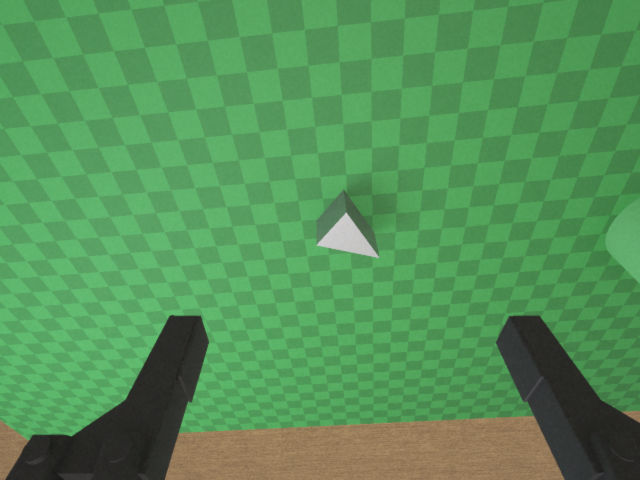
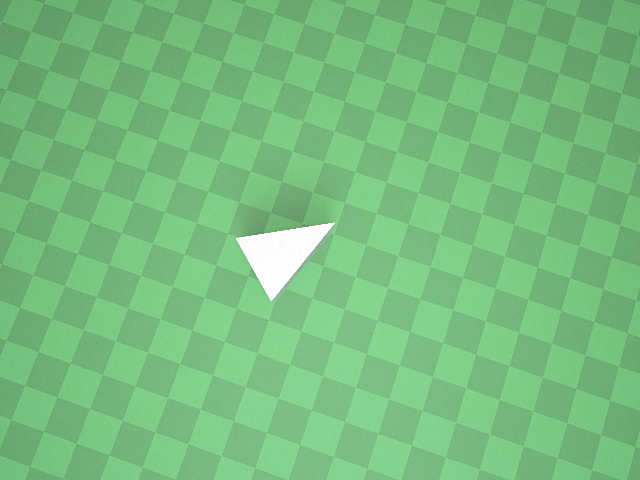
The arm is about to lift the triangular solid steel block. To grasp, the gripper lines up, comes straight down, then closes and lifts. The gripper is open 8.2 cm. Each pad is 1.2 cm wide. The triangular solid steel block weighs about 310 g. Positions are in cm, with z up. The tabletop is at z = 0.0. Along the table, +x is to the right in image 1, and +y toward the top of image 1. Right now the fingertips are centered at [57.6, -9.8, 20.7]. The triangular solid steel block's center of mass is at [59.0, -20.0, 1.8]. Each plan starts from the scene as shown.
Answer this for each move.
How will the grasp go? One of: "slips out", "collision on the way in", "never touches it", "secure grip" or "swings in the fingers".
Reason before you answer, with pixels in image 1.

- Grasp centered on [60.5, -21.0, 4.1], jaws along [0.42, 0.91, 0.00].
Open fingertips: [343, 283] and [392, 215]
Their height above the table: 4.1 cm
Way in: clear.
Between the pads: nothing. They close 0.5 cm short of it.
Answer: never touches it

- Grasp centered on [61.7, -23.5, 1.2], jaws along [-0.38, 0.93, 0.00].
Open fingertips: [359, 219] and [384, 281]
Their height above the table: 1.2 cm
Way in: a finger hits the triangular solid steel block at [363, 235].
Answer: collision on the way in

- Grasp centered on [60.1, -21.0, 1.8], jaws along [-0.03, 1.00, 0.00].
Open fingertips: [360, 196] and [356, 269]
Their height above the table: 1.8 cm
Way in: clear.
The fingers overlap it by 1.9 cm from their tips.
Width at the pads: 2.6 cm
Once gripped, the pads press on it about 20° from head-on.
Weight: about 310 g
Center of mass: [346, 226], 1.1 cm horizontally from the middle of where it's gripped
The pads can hold that.
Answer: secure grip

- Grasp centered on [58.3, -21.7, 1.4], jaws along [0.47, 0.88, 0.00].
Open fingertips: [317, 267] and [362, 204]
Their height above the table: 1.4 cm
Way in: clear.
The fingers overlap it by 2.3 cm from their tips.
Width at the pads: 2.8 cm
Once gripped, the pads press on it about 20° from head-on.
Weight: about 310 g
Center of mass: [346, 226], 0.2 cm horizontally from the middle of where it's gripped
The pads can hold that.
Answer: secure grip

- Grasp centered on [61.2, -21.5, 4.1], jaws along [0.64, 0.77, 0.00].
Open fingertips: [340, 282] and [409, 226]
Their height above the table: 4.1 cm
Way in: clear.
Between the pads: nothing. They close 0.4 cm short of it.
Answer: never touches it
